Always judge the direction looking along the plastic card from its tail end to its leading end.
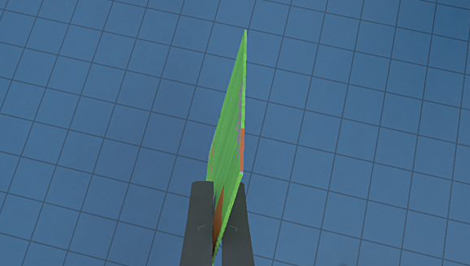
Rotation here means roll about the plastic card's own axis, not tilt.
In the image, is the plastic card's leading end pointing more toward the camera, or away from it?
Away
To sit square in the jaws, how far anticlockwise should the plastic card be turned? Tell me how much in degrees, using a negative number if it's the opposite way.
13.4
